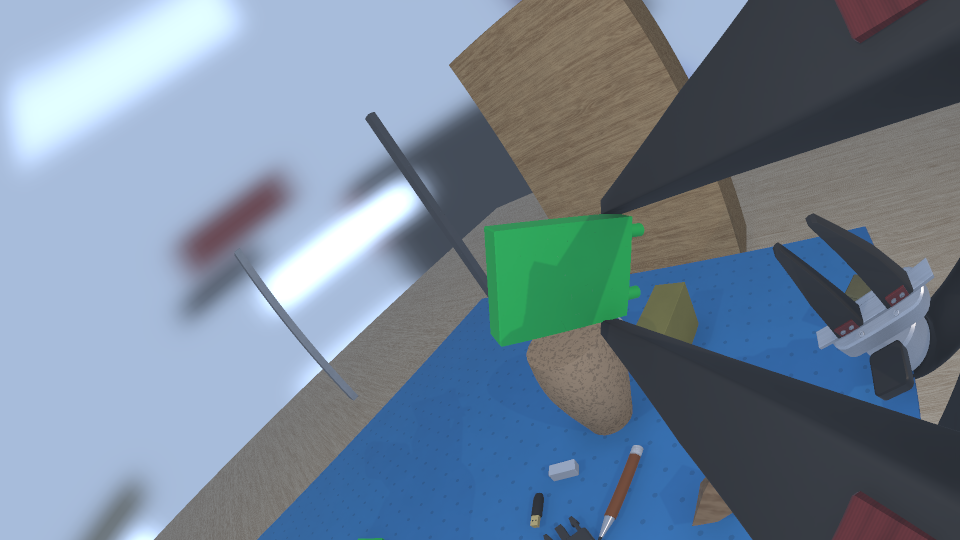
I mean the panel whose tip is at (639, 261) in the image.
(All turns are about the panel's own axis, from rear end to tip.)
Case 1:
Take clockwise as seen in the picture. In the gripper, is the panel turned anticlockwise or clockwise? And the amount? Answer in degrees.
Clockwise, 15°
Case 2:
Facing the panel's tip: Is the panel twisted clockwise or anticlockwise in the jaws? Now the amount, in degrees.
Anticlockwise, 15°
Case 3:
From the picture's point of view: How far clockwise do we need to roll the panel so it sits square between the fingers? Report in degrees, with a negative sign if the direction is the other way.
-15
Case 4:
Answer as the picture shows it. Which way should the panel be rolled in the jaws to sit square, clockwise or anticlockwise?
Anticlockwise
